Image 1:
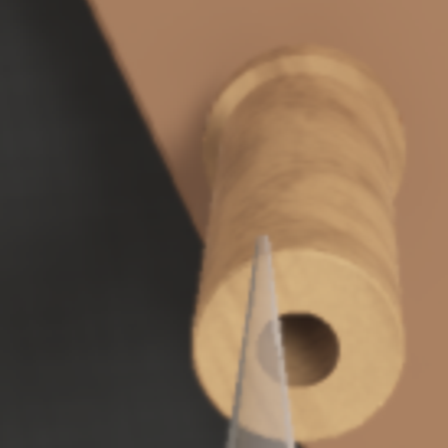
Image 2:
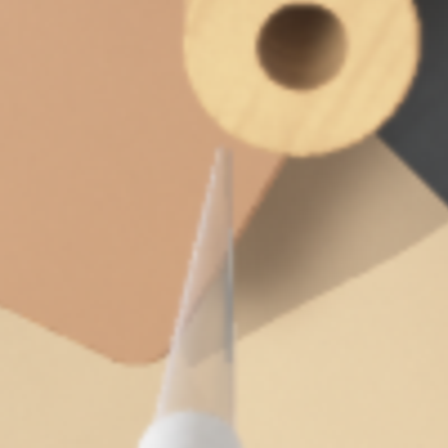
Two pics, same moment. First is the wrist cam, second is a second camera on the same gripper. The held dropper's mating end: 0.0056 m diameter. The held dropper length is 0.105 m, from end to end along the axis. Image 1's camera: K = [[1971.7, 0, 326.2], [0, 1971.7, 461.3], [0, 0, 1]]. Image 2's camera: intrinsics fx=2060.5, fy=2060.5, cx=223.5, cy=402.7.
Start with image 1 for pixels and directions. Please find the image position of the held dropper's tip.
x=262, y=240
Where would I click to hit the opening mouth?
x=298, y=350
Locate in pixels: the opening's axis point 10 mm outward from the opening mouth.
x=296, y=397
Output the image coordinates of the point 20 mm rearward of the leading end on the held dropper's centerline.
x=261, y=324
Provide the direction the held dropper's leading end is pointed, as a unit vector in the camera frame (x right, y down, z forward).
[-0.03, -0.44, 0.90]
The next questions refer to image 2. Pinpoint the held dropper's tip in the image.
x=223, y=152
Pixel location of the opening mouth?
x=302, y=46
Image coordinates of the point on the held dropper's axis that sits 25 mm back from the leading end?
x=211, y=269
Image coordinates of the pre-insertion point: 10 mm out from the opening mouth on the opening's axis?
x=307, y=85
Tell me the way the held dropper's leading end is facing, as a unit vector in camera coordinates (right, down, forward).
[0.04, -0.46, 0.89]
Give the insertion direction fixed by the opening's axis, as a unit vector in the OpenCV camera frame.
[-0.01, -0.46, 0.89]
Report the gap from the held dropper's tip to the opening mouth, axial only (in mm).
0.2
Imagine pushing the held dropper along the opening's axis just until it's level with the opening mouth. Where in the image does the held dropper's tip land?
x=223, y=151
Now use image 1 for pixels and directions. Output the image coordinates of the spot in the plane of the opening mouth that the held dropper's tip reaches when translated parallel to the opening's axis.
x=262, y=239
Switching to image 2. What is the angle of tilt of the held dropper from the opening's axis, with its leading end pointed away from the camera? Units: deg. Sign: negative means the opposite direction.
0
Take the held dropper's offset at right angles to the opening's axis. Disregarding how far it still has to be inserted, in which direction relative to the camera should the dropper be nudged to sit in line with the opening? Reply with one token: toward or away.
toward
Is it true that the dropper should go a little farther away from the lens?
No
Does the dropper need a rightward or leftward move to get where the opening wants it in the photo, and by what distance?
Rightward, 7.3 mm
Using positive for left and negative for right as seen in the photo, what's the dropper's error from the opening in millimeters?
+7.3 mm
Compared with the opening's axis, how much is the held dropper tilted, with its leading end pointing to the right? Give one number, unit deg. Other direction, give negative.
+2
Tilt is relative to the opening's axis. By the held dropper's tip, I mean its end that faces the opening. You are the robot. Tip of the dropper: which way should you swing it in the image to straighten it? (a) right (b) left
b
